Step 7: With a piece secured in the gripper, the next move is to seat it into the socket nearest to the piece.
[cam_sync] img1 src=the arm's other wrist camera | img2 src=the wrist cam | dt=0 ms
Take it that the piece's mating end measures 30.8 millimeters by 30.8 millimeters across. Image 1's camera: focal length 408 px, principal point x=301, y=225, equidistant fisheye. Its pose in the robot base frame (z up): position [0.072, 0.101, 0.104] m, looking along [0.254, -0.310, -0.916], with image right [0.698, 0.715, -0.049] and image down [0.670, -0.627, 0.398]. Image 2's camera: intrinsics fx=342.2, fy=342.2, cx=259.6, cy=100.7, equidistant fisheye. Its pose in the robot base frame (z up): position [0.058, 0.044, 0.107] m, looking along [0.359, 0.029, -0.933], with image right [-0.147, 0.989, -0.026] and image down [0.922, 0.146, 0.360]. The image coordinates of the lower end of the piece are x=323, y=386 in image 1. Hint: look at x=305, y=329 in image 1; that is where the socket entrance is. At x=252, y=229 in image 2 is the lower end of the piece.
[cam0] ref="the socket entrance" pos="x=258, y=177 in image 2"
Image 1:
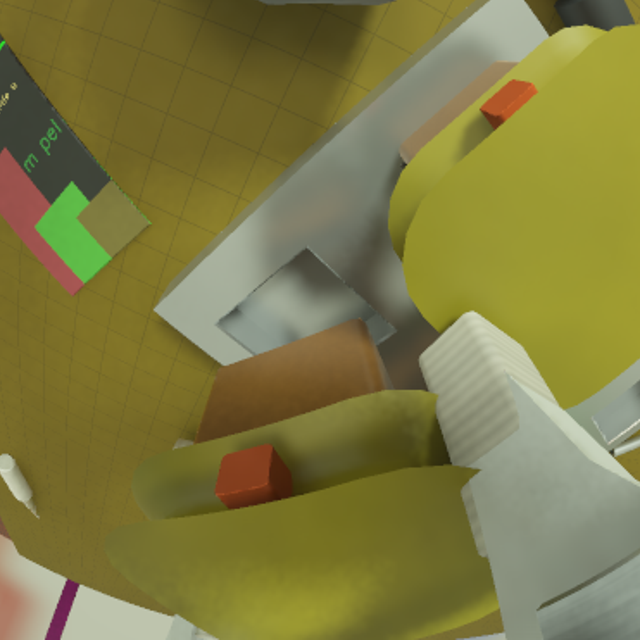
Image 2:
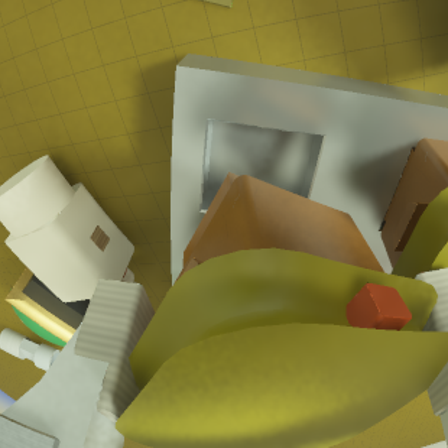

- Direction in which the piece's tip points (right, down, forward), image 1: [0.01, -0.24, 0.97]

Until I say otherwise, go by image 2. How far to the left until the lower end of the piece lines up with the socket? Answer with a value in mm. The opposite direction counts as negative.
-1

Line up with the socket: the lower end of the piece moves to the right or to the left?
Right
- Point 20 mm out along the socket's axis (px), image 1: x=301, y=380

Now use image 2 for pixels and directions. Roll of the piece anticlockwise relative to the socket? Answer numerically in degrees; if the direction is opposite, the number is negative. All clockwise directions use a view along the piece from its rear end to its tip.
-20.3

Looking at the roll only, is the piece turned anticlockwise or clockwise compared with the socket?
Clockwise
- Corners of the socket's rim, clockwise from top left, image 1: x=216, y=324, x=306, y=248, x=394, y=330, x=303, y=390

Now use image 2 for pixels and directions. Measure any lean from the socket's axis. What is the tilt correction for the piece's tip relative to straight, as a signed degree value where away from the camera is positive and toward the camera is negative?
-4.4°

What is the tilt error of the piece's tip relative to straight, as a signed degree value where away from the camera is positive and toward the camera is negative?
+4.4°
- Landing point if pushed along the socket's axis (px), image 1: x=323, y=344
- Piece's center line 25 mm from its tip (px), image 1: x=328, y=457

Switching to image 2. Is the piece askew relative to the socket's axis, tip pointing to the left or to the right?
Left

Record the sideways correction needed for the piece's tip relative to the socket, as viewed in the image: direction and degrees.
Right, 8.9°
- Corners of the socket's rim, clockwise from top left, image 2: x=208, y=120, x=324, y=137, x=300, y=224, x=201, y=210
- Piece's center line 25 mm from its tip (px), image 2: x=265, y=292

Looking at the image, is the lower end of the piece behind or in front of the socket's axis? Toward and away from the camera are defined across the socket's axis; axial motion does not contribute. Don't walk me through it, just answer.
Behind

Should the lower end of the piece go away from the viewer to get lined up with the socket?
No
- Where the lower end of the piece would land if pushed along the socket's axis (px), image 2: x=255, y=196

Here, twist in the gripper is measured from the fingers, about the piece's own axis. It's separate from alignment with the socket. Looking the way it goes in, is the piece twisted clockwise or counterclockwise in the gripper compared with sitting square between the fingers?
It's twisted clockwise in the gripper.

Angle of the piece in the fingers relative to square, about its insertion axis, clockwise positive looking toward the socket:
+29.9°
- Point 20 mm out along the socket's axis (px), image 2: x=256, y=218
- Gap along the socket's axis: 17 mm

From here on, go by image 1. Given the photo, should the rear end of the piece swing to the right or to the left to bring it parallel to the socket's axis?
Left

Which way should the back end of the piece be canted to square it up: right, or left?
It should be canted left.
